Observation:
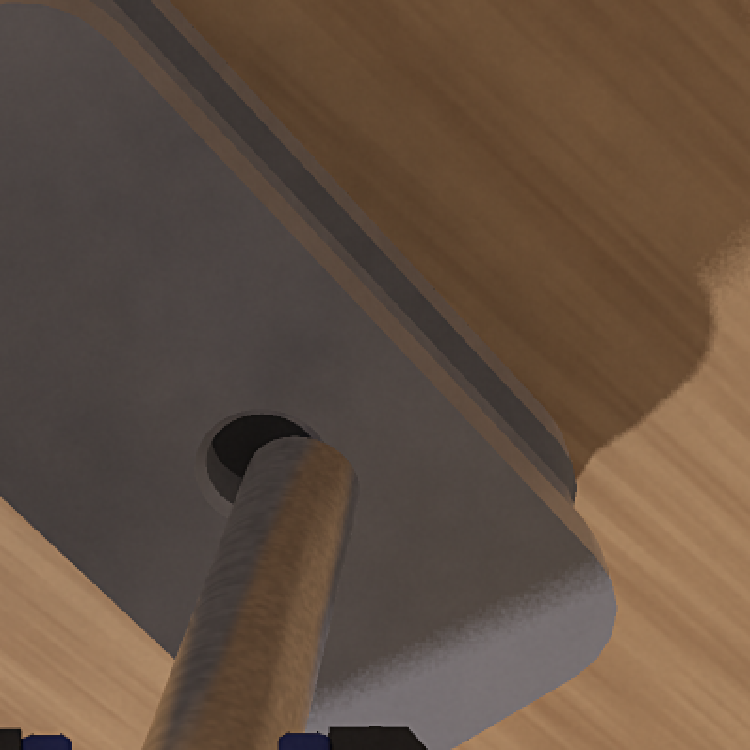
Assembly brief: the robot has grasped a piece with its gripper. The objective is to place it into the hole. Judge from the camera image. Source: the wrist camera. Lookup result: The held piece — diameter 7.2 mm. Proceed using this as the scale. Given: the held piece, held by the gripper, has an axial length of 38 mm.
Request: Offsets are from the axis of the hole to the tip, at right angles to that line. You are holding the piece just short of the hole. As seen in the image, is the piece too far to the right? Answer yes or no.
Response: Yes

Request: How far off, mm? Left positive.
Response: -3 mm

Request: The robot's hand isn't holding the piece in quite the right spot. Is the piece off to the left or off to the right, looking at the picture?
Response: It's off to the right.

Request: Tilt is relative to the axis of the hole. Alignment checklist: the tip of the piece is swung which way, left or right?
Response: right

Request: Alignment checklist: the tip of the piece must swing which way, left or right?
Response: left

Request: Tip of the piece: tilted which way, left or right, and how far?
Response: 8.9° to the right

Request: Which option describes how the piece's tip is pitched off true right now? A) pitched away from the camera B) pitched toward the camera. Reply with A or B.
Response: B

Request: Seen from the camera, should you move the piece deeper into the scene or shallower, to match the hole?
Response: Deeper

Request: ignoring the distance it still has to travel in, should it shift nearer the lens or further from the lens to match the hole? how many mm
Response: further from the lens, 4 mm

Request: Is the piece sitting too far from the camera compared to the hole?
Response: No
